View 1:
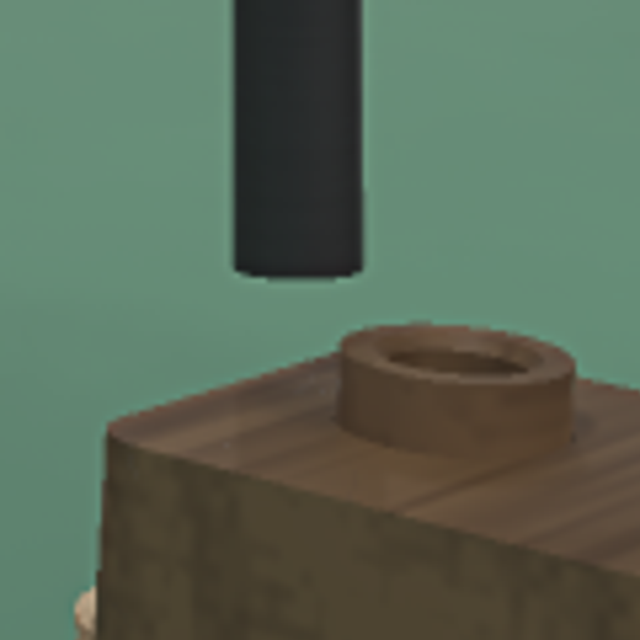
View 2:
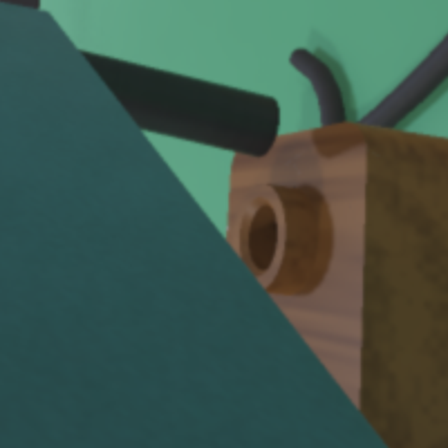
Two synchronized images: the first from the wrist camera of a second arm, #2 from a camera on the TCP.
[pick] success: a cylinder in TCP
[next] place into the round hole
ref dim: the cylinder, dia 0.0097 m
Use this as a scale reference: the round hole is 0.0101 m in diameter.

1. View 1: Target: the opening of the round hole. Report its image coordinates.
(457, 353)

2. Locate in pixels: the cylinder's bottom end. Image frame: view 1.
(298, 268)

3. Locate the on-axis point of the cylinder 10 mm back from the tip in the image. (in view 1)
(297, 131)

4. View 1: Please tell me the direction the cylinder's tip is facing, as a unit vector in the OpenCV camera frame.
[0.00, 1.00, -0.03]

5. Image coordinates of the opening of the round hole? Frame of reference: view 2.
(257, 236)

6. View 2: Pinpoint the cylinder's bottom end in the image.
(263, 126)

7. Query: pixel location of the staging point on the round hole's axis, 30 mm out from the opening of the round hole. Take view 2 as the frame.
(72, 210)

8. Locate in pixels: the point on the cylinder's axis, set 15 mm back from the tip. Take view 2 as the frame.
(172, 104)

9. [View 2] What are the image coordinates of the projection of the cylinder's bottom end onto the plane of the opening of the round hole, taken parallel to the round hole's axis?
(277, 128)

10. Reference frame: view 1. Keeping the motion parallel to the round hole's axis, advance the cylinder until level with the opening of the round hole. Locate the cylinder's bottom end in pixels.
(296, 299)

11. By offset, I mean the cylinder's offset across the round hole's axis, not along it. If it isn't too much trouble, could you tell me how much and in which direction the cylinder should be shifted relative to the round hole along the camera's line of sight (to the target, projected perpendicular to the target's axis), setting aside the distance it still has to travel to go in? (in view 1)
12.4 mm toward the camera

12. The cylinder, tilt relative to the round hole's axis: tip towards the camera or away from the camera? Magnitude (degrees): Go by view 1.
2° towards

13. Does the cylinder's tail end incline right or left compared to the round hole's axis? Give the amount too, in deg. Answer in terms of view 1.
4° left

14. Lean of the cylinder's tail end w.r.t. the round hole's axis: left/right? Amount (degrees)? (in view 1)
4° left
